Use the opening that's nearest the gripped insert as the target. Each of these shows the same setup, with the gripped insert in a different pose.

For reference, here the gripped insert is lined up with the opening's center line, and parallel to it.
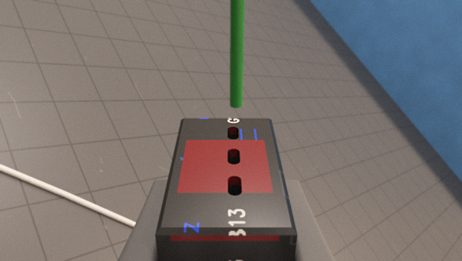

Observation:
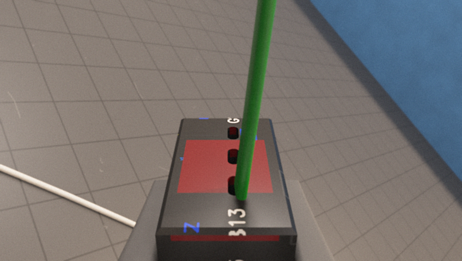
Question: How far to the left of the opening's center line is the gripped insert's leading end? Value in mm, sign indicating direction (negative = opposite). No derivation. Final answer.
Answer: -1.7
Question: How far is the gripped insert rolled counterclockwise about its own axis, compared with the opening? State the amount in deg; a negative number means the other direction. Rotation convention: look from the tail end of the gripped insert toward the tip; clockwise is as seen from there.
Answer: 4
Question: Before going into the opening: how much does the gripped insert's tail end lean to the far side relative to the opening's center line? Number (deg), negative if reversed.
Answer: 0
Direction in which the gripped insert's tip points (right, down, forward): [-0.09, 0.87, 0.49]
